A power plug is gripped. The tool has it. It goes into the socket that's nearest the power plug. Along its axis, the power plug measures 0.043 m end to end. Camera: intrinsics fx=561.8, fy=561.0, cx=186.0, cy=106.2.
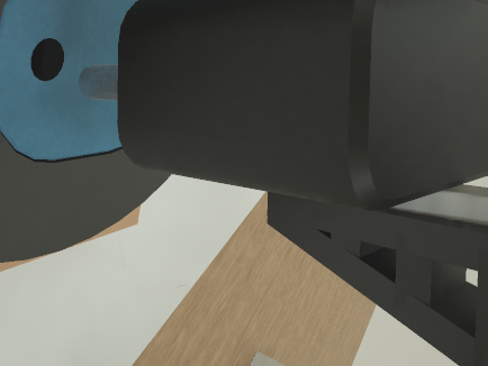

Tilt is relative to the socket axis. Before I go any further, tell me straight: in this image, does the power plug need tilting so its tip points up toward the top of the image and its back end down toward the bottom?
Yes
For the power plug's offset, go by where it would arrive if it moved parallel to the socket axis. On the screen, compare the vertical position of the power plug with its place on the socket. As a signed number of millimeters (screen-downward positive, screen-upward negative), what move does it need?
-1.3 mm
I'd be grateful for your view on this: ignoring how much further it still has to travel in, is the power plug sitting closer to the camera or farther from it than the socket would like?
farther
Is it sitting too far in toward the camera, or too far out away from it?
Too far out away from it
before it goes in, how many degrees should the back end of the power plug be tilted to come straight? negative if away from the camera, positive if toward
-12.9°
